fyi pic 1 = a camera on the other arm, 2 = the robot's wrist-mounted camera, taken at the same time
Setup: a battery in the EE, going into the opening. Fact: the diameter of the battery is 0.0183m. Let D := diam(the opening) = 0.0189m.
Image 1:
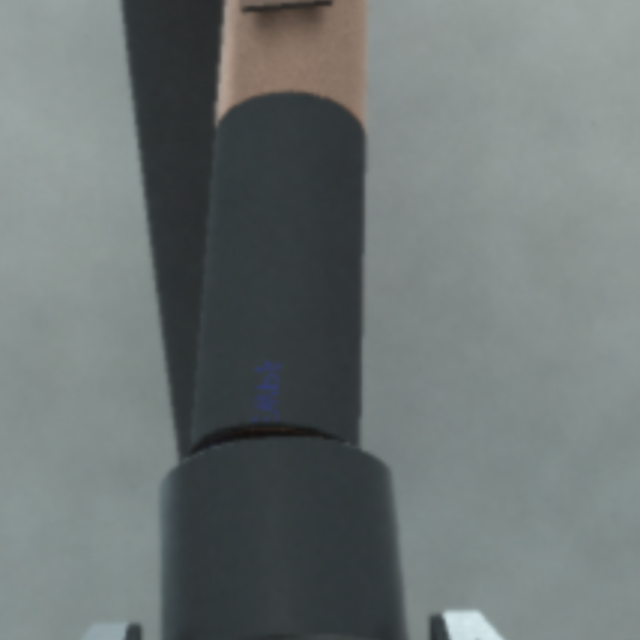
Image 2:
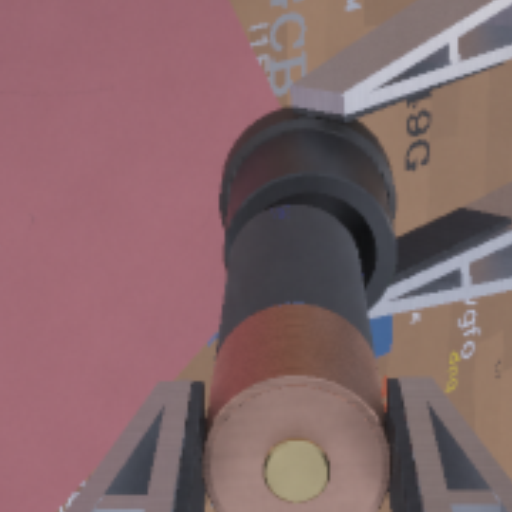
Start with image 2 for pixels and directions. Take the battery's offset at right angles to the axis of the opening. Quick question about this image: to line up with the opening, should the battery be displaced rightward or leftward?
It should be displaced rightward.
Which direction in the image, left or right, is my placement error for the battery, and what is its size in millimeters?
Left, 2.3 mm
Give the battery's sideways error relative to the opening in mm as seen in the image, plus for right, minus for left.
-2.3 mm
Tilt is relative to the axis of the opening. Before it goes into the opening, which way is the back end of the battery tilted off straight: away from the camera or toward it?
The back end is tilted 5.3° toward the camera.
